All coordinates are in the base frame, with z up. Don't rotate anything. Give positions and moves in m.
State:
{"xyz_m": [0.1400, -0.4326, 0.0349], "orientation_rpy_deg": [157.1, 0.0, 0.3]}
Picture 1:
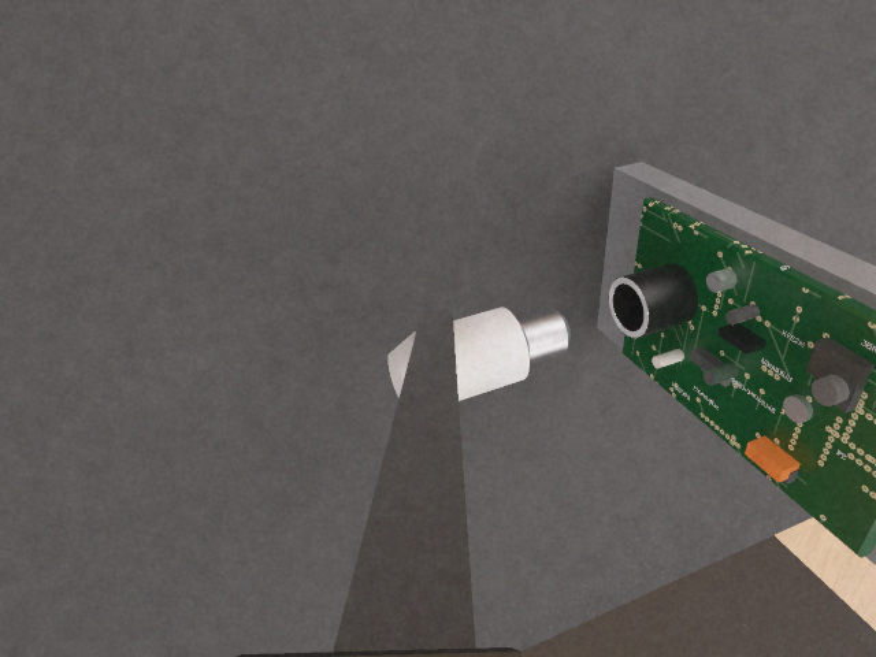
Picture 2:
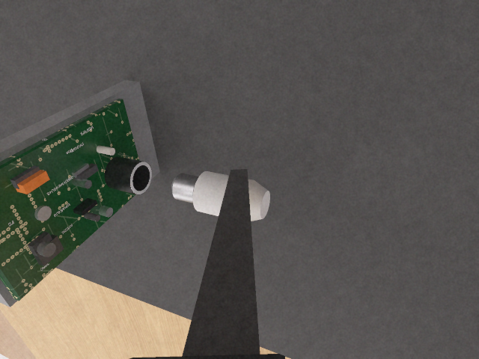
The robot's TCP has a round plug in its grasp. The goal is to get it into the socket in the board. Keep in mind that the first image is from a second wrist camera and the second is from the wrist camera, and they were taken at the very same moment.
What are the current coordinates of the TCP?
[0.1400, -0.4326, 0.0349]
